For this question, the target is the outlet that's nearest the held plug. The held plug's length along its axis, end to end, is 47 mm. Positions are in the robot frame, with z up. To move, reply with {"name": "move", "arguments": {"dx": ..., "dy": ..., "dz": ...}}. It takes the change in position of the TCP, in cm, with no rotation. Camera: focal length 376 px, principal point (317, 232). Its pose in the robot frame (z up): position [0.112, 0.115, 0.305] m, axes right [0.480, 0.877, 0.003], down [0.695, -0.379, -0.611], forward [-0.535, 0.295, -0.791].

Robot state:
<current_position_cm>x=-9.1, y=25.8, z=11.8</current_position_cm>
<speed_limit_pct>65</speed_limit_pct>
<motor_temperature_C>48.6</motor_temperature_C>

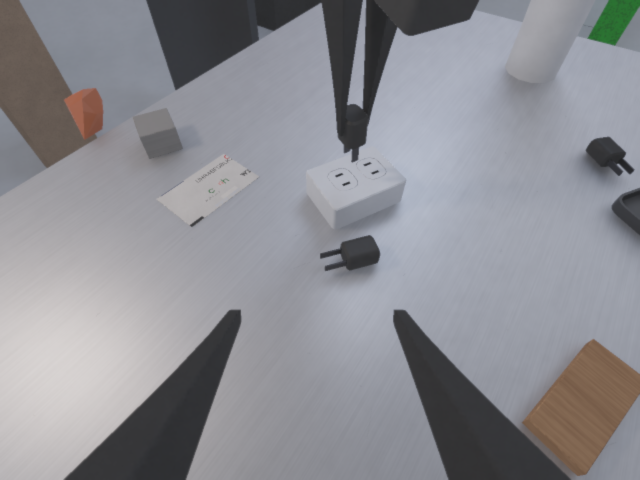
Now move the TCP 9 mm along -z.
{"name": "move", "arguments": {"dx": 0.0, "dy": 0.0, "dz": -0.9}}
